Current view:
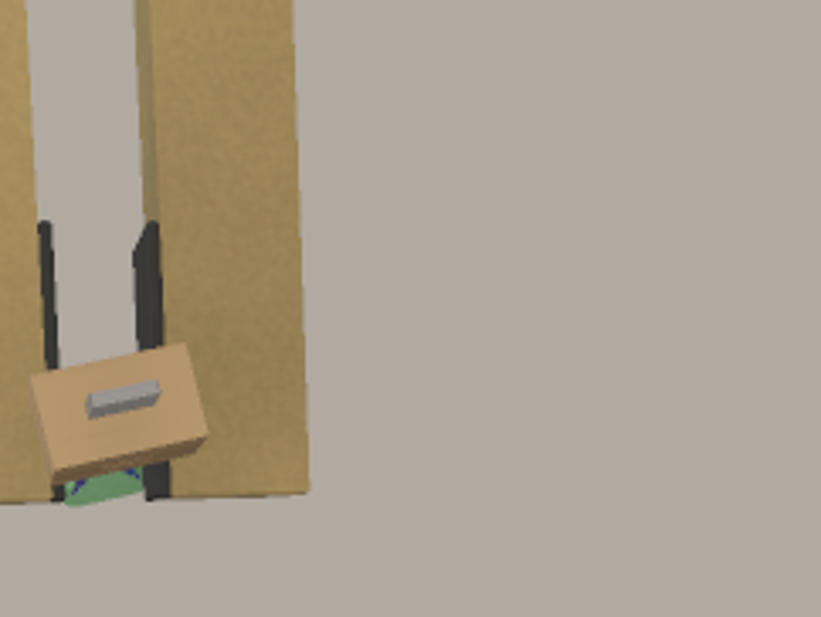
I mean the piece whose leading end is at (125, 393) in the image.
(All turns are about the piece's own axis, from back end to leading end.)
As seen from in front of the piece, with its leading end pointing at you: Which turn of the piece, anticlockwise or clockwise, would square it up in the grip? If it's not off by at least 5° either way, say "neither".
clockwise
